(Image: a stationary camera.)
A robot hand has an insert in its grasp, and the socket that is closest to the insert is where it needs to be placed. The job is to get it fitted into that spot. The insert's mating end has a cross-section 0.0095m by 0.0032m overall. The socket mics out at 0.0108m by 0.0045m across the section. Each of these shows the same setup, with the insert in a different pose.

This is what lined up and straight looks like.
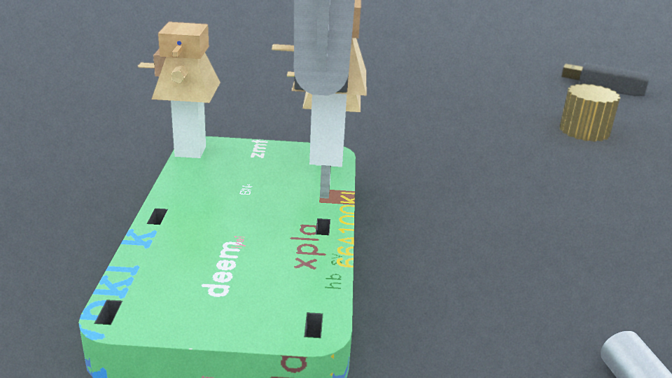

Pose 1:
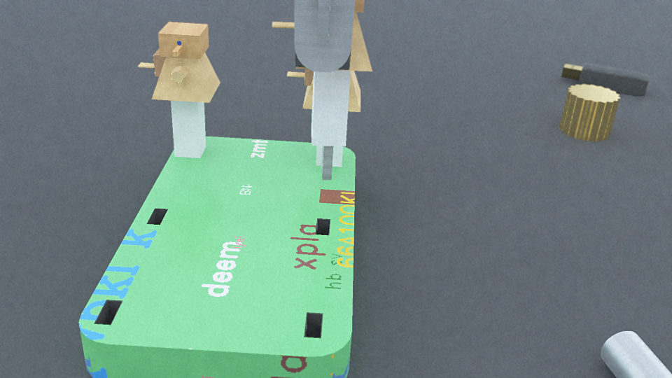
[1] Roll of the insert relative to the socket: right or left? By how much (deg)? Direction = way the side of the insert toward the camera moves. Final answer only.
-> 5° right
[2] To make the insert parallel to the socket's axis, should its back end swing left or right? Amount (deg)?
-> 0°
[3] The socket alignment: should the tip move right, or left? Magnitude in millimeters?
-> 0.2 mm left
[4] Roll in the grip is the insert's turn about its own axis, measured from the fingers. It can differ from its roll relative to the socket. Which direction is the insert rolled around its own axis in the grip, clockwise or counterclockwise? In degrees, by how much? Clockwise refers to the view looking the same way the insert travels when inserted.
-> 5° counterclockwise
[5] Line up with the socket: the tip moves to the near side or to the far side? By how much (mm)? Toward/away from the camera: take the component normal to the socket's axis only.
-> 2.0 mm to the far side
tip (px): (326, 174)
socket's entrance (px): (323, 226)
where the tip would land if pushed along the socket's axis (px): (323, 229)
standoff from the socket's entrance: 22.9 mm

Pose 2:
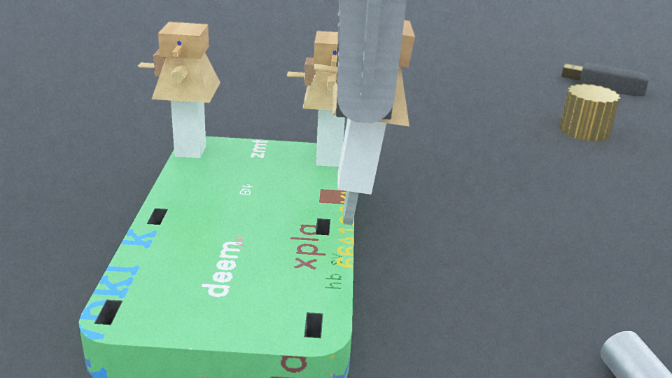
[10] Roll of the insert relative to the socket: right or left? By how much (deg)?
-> 2° right
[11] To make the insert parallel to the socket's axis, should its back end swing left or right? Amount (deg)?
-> 6° left
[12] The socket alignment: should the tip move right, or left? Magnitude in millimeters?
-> 8.4 mm left
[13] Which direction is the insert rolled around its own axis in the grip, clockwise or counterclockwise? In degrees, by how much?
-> 0°
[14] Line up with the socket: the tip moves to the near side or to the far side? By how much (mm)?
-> 11.2 mm to the far side
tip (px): (347, 217)
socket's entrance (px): (323, 226)
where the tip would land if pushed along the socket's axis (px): (345, 244)
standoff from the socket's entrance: 11.3 mm

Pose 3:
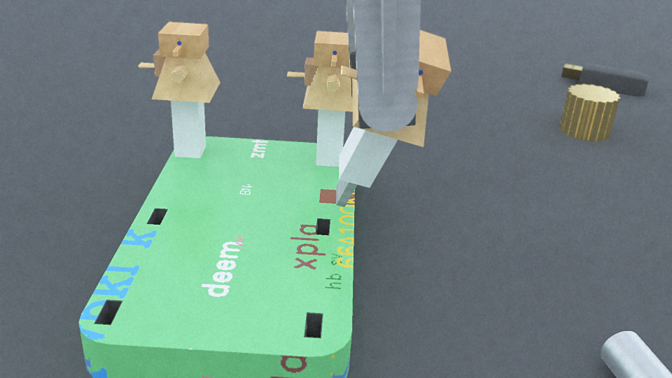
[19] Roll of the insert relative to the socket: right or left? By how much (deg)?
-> 5° right
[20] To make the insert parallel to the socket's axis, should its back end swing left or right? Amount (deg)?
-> 18° left
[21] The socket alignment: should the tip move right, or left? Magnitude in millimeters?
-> 5.6 mm left
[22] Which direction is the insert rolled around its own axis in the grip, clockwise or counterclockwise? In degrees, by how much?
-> 4° counterclockwise
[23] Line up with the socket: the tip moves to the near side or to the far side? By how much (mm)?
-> 0.5 mm to the far side
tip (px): (340, 196)
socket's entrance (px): (323, 226)
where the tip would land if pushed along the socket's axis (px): (338, 228)
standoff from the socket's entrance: 13.2 mm

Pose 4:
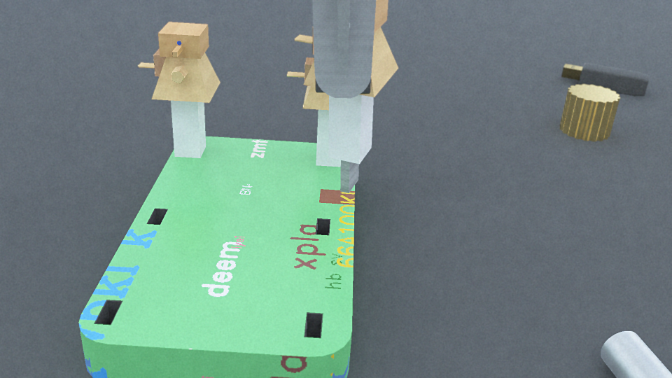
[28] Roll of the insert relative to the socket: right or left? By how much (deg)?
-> 20° left
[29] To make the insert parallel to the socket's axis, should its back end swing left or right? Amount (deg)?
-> 2° right
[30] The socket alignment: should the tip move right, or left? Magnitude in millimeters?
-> 8.6 mm left
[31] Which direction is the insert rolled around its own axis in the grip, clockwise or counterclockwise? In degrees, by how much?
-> 20° clockwise
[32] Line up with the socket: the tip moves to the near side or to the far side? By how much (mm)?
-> 0.6 mm to the far side
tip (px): (349, 185)
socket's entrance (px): (323, 226)
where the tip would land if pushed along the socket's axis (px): (346, 229)
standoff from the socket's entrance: 18.0 mm

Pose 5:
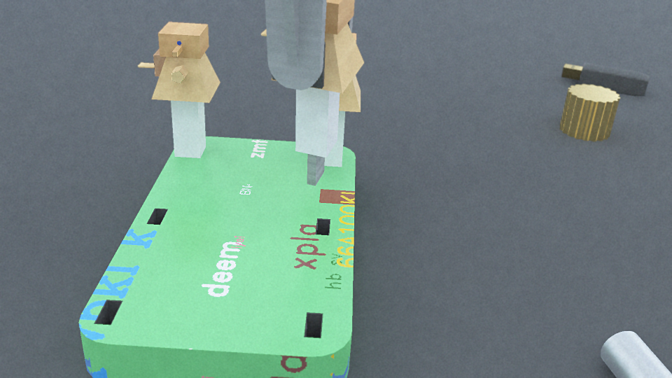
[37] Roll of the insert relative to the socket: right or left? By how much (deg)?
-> 16° left
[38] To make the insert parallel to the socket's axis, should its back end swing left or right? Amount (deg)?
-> 0°
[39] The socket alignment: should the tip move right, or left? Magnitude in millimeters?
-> 3.5 mm right
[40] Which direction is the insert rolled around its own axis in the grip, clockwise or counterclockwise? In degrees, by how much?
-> 0°
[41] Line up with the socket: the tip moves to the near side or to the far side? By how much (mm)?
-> 2.6 mm to the near side
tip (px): (315, 178)
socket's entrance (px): (323, 226)
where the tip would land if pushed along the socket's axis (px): (313, 222)
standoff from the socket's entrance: 18.5 mm

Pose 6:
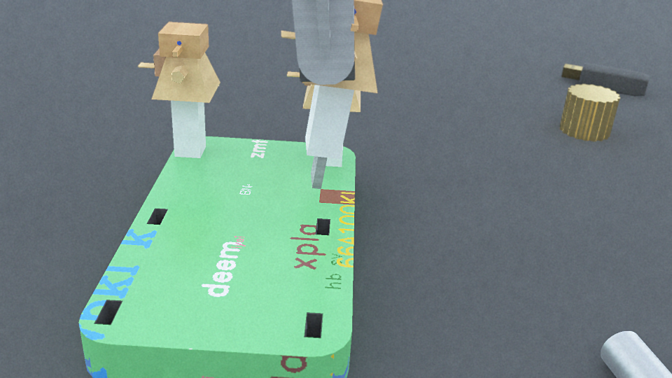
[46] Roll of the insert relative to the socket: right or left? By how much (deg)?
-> 7° right
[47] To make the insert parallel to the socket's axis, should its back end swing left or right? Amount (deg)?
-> 7° left
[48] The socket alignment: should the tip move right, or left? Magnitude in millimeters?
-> 3.4 mm right
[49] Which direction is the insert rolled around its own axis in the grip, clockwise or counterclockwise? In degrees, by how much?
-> 8° counterclockwise
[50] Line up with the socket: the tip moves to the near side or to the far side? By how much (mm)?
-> 1.7 mm to the far side
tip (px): (315, 181)
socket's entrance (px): (323, 226)
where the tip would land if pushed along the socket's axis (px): (313, 228)
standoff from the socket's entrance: 19.6 mm

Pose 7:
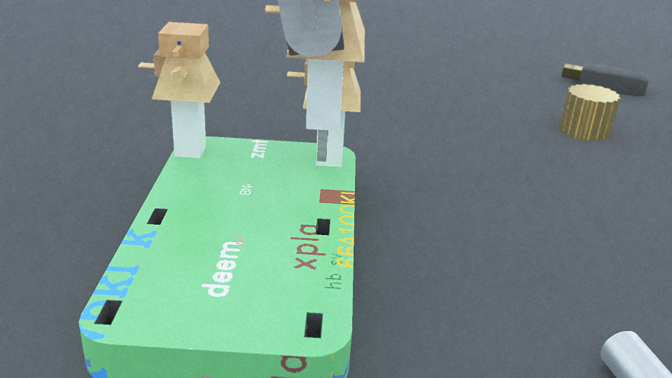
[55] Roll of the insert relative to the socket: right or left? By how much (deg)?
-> 0°
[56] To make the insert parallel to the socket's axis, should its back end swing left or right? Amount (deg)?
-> 0°
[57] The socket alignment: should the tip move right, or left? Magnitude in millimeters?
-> 1.6 mm right
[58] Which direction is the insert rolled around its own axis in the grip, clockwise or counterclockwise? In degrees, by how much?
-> 0°
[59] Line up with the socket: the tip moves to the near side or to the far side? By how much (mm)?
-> 2.1 mm to the near side
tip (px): (322, 154)
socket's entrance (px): (323, 226)
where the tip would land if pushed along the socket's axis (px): (319, 223)
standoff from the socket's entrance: 28.4 mm
